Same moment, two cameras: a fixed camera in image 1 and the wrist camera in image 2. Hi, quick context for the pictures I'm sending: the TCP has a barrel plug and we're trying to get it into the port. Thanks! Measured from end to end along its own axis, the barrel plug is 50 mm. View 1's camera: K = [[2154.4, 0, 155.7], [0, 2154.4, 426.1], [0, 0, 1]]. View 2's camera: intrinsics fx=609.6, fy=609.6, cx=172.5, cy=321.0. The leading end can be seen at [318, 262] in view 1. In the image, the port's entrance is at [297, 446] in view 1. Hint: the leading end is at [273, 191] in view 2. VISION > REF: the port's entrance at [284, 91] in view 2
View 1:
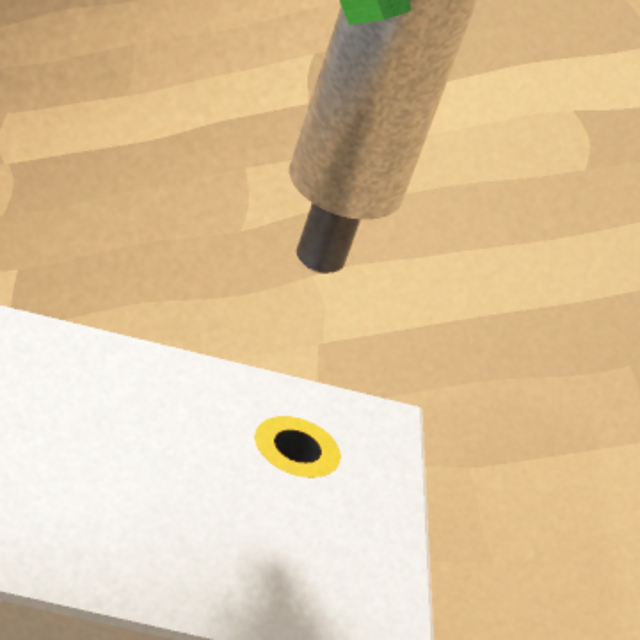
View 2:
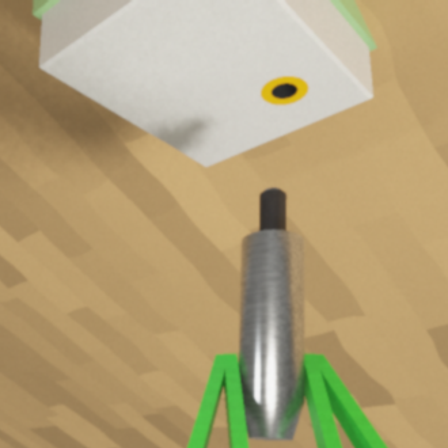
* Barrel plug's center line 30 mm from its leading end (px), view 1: [399, 30]
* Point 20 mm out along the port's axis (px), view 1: [350, 314]
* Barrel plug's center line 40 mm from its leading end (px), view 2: [271, 386]
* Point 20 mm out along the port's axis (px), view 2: [288, 173]
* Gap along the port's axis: 26.2 mm
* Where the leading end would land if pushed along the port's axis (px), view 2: [268, 80]
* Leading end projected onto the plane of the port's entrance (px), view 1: [251, 439]
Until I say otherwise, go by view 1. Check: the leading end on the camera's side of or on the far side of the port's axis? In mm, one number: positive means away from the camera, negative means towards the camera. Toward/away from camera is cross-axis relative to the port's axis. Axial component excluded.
-1.8
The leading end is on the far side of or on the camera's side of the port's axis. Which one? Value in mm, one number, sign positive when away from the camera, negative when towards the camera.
-1.8
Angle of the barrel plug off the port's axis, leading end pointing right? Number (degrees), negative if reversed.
1
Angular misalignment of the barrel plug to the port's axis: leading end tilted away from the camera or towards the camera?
Away
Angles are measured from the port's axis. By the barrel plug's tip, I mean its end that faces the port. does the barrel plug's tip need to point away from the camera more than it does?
no
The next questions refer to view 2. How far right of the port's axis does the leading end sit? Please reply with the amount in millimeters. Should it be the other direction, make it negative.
-3.4
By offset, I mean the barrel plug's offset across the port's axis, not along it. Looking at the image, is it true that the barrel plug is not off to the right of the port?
Yes
